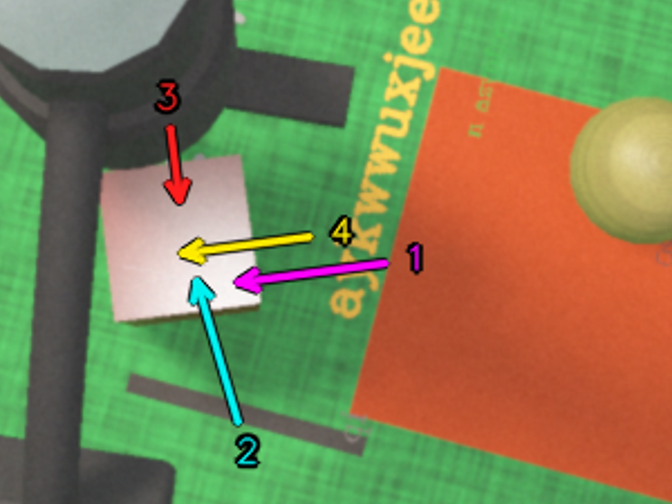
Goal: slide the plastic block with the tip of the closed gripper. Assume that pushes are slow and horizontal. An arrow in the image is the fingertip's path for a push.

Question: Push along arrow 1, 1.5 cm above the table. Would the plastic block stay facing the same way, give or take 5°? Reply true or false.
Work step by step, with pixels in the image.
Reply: The push goes from [385, 263] to [239, 282].
In the image, it goes mostly left.
The center of mass is at [184, 246]. Projected to the push's height, it's at [187, 251].
The push's line passes below the center of mass.
Pushing left, below the center of mass, turns it clockwise.
Answer: false
